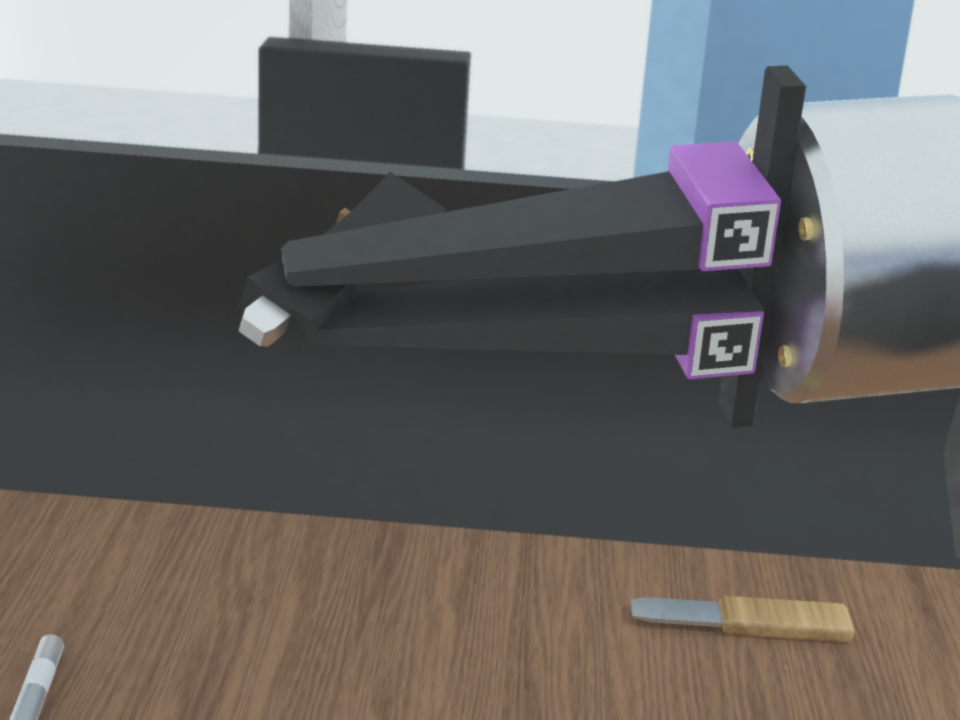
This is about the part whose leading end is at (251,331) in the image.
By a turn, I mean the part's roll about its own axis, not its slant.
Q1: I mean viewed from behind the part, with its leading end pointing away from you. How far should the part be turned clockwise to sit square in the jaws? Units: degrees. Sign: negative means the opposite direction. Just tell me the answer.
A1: 20
